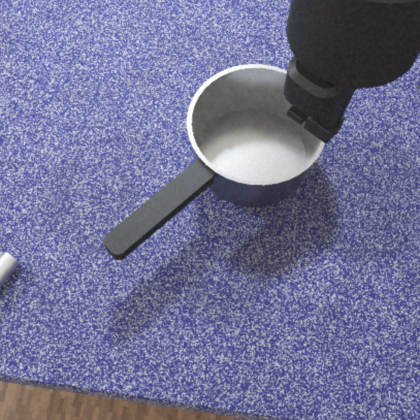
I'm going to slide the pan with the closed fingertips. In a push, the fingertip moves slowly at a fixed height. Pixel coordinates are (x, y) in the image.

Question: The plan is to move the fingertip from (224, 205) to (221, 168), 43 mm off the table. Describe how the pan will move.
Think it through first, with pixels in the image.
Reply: In the image, it goes mostly up.
The center of mass is at (248, 148). Projected to the push's height, it's at (249, 138).
The push's line passes left of the center of mass.
Pushing up, left of the center of mass, turns it clockwise.
Answer: It slides, and turns clockwise by about 15° (seen from above).
